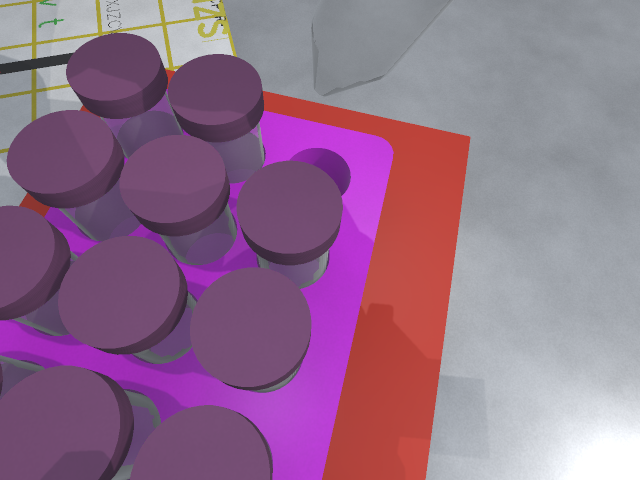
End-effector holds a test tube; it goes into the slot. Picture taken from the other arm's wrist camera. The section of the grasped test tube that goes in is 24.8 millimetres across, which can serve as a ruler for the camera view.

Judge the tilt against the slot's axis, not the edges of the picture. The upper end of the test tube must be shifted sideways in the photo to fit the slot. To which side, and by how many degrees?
Left, 21°
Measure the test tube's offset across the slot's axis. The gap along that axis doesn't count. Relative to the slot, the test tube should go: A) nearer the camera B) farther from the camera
A
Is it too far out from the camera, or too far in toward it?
Too far out from the camera, 4.5 mm.
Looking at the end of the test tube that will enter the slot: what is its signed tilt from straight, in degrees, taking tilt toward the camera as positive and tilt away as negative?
-8°
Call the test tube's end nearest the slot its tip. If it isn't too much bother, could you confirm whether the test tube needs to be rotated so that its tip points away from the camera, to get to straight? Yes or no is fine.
No
